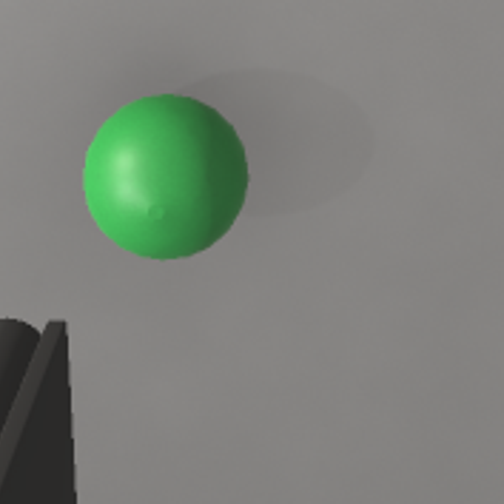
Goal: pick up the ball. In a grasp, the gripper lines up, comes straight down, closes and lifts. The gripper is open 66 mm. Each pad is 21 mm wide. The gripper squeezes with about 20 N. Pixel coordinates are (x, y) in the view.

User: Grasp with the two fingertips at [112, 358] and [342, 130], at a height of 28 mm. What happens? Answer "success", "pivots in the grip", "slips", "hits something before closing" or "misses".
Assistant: slips
